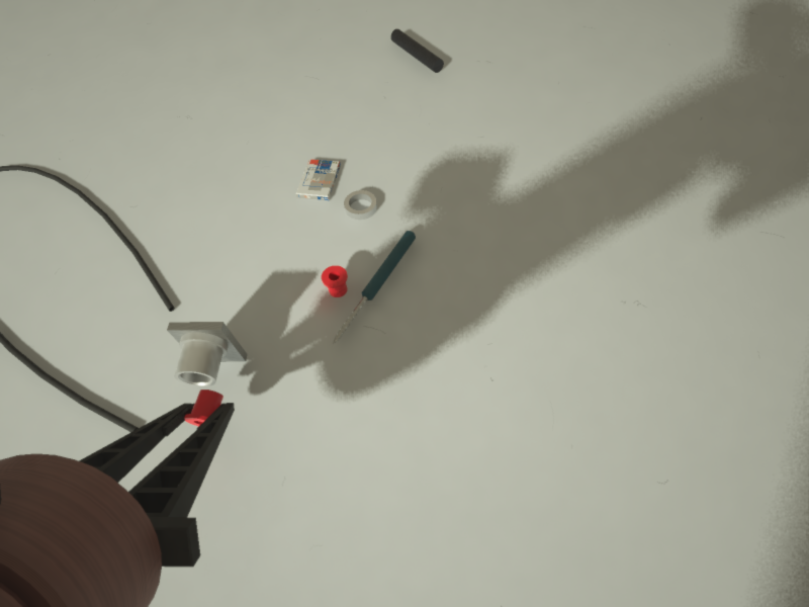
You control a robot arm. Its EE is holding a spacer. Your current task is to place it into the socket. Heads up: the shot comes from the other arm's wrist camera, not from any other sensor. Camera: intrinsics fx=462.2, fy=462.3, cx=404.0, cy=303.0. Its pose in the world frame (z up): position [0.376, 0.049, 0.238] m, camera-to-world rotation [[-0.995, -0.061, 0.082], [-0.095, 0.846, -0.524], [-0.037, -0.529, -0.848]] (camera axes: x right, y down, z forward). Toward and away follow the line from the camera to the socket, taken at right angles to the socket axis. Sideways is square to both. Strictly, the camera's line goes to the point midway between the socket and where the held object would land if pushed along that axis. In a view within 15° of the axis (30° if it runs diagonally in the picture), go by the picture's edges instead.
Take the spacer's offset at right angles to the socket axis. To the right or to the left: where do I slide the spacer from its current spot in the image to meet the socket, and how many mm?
To the left, 10.2 mm

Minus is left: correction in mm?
-10.2 mm

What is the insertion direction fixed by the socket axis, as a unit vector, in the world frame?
[0.09, -1.00, 0.00]

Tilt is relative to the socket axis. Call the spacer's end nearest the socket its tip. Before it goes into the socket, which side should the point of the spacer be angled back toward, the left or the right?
It should be angled back toward the left.

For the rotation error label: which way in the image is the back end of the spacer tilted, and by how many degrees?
Left, 7°

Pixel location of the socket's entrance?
(195, 379)

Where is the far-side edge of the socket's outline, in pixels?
(194, 384)

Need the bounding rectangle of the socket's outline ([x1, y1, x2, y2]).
[179, 373, 210, 384]

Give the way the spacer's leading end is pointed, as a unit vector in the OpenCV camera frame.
[0.14, -0.84, 0.52]

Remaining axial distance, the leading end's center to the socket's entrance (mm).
8.4 mm

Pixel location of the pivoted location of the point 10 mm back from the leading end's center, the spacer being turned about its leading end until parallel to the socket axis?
(207, 411)

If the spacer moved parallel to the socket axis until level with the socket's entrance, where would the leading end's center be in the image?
(215, 379)

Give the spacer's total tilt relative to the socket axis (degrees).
8°
